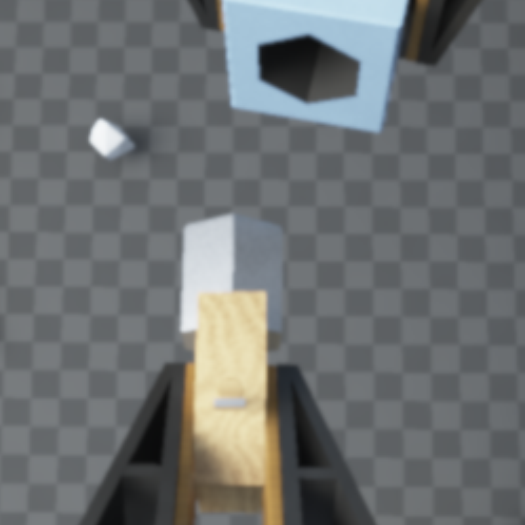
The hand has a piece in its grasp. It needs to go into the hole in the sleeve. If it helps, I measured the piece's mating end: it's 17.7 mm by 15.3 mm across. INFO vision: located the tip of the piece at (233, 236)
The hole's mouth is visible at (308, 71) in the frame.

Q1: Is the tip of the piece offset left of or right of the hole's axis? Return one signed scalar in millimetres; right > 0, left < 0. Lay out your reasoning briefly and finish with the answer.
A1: Tip at (233, 236), hole at (308, 71)
Gap along the axis ≈ 28.6 mm
Pushed straight in, it lands at (271, 83)
Its miss has a component of 32.6 px left
Scale that way ≈ 6.04 px/mm
Offset = 32.6 / 6.04 = 5.4 mm
So: -5.4
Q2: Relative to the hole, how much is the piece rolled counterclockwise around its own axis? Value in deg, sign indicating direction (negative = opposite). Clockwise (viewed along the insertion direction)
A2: -3
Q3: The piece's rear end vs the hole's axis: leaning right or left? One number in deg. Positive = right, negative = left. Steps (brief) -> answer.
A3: Tip at (233, 236)
30 mm back along its center line: (230, 416)
If it were straight, that would be at (190, 411)
The difference has a component of 40.6 px right
At about 6.47 px/mm, that's 40.6 / 6.47 = 6.3 mm
Its rear end leans asin(6.3 / 30) = 12° that way, so its tip points left
So: 12
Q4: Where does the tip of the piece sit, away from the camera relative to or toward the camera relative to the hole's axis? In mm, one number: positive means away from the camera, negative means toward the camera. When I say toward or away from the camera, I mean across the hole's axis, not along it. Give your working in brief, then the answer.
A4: Tip at (233, 236), hole at (308, 71)
Gap along the axis ≈ 28.6 mm
Pushed straight in, it lands at (271, 83)
Its miss has a component of 20.5 px away from the camera
Scale that way ≈ 3.5 px/mm
Offset = 20.5 / 3.5 = 5.9 mm
So: 5.9
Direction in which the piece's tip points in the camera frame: [0.02, -0.97, 0.23]
